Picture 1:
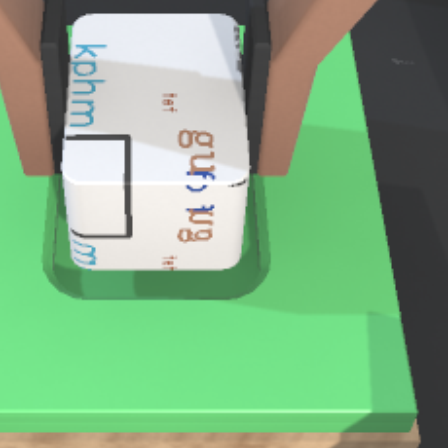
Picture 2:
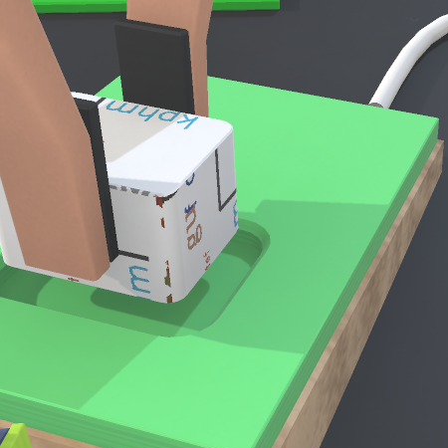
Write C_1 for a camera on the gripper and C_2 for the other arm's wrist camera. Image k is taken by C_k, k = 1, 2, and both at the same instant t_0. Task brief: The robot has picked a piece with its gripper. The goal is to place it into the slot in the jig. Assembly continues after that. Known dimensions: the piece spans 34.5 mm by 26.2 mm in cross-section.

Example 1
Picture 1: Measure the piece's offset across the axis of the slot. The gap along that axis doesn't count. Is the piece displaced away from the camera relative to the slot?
No
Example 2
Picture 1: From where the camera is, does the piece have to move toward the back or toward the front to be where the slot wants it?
back
